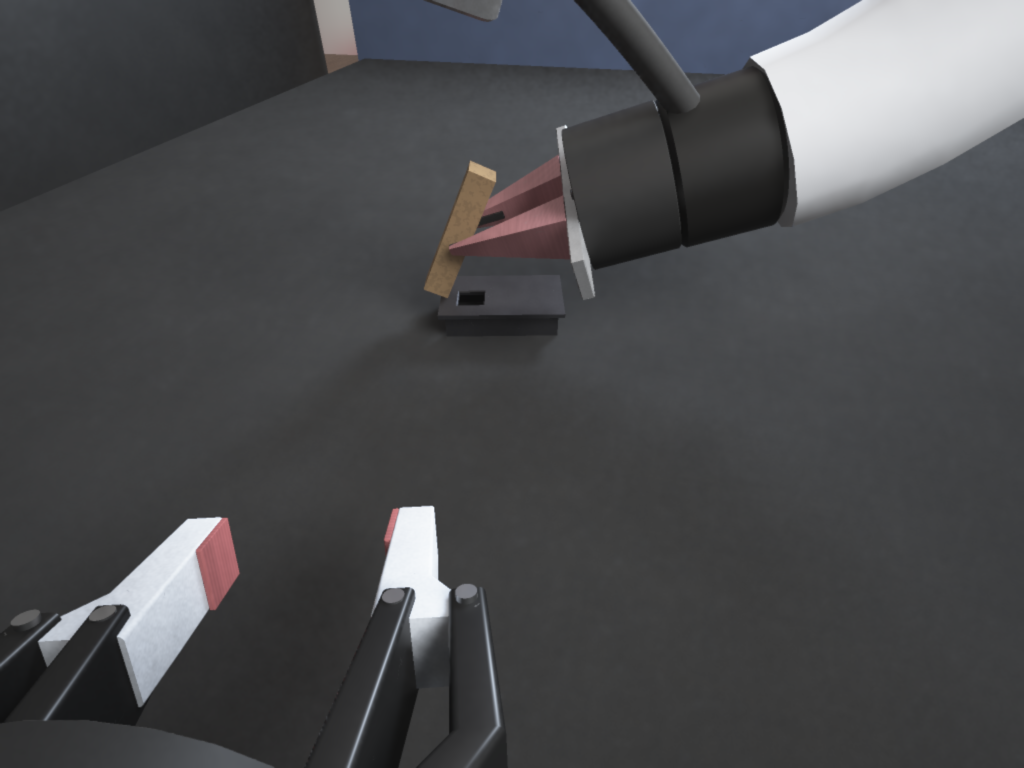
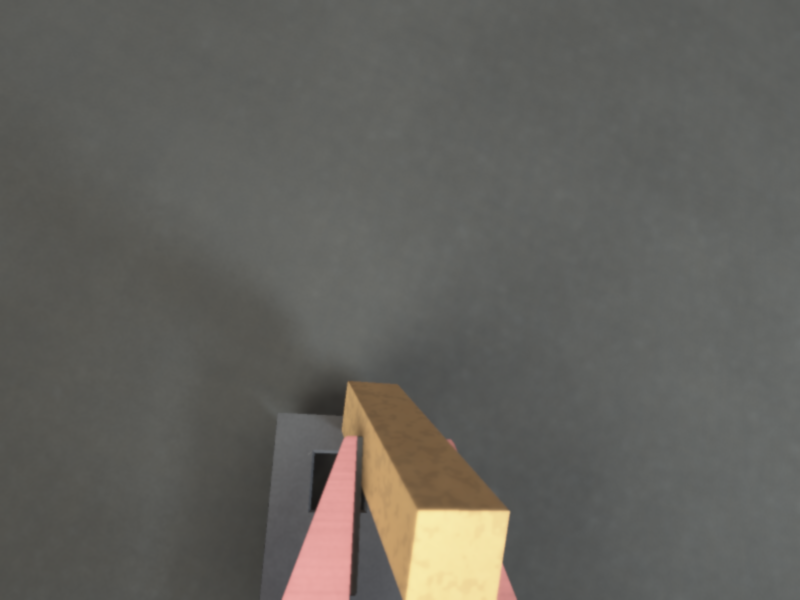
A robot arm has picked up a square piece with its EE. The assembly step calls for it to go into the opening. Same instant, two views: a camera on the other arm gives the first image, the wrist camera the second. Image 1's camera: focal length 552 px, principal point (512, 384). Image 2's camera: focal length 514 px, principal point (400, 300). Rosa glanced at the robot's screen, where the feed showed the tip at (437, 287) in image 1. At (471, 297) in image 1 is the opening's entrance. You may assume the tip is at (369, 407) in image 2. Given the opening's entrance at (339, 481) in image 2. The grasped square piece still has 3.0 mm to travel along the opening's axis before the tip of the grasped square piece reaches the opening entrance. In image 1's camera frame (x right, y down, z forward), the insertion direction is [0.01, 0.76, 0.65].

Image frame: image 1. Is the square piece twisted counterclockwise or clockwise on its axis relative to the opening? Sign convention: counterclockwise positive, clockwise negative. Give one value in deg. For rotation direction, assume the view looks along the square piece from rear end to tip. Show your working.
Across its tip, its midline runs from (425, 283) to (448, 291)
Matched to the opening, that would run from (425, 283) to (448, 291)
So it's rolled about 0°
Answer: 0
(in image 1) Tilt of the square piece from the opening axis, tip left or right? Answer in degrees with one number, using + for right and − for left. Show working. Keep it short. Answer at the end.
Tip at (437, 287)
50 mm back along its center line: (467, 209)
If it were straight, that would be at (427, 201)
The difference has a component of 39.4 px right
At about 1.95 px/mm, that's 39.4 / 1.95 = 20.2 mm
Its rear end leans asin(20.2 / 50) = 24° that way, so its tip points left
Answer: -24
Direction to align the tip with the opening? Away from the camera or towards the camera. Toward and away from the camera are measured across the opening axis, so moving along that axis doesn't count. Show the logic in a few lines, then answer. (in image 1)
Tip at (437, 287), opening at (471, 297)
Gap along the axis ≈ 3.0 mm
Pushed straight in, it lands at (437, 292)
Its miss has a component of 8.3 px away from the camera
Scale that way ≈ 0.91 px/mm
Offset = 8.3 / 0.91 = 9.1 mm
Answer: Towards
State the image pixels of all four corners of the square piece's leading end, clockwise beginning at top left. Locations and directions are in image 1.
(426, 276), (449, 285), (447, 298), (423, 289)
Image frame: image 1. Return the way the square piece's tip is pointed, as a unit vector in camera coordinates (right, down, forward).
[-0.40, 0.70, 0.59]
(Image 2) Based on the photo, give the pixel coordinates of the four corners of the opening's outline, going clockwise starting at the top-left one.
(314, 452), (367, 454), (364, 510), (310, 510)
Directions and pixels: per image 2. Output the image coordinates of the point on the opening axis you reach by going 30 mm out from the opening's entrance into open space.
(362, 483)
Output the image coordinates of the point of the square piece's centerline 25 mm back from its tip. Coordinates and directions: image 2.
(389, 440)
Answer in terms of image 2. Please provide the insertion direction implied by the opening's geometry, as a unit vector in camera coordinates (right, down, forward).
[-0.27, 0.31, 0.91]
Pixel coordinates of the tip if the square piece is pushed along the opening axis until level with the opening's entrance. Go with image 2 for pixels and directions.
(367, 408)
